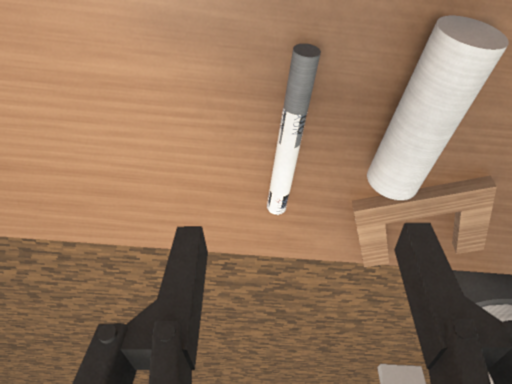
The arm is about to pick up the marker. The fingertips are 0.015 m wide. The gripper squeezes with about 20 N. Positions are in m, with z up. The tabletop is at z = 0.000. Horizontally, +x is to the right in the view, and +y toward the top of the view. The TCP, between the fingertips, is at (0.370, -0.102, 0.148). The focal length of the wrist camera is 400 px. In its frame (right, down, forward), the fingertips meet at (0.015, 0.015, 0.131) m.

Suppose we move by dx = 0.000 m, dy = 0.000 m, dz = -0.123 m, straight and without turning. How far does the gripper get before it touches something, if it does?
All the way
